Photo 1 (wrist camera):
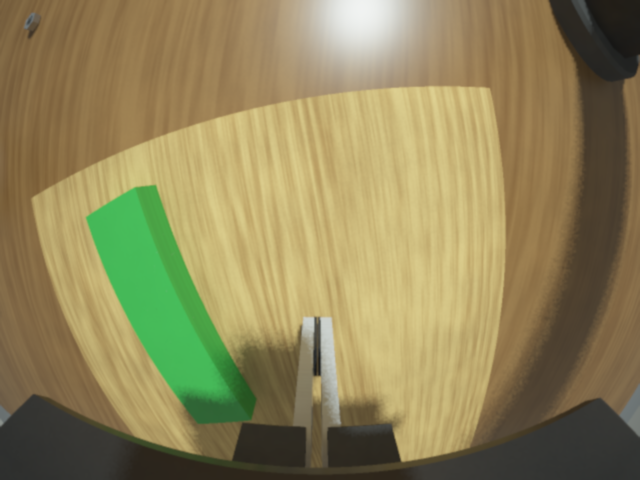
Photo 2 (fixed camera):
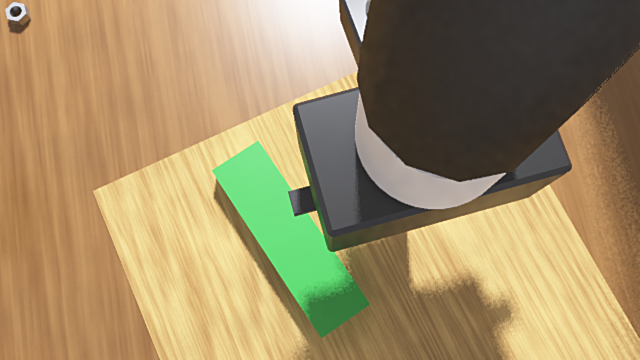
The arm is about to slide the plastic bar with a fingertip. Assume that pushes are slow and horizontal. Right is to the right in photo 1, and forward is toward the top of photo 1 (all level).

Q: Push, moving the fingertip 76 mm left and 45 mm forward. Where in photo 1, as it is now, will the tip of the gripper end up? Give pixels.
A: [134, 221]

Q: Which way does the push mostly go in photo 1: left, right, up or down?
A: left

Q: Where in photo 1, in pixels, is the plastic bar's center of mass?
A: [170, 322]

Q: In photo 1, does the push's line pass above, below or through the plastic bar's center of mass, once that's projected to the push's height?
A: Above it

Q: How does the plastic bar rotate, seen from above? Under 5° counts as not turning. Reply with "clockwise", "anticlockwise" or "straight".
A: anticlockwise

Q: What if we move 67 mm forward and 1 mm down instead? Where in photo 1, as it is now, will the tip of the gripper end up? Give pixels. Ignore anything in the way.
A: [316, 156]

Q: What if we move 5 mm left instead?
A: [306, 329]
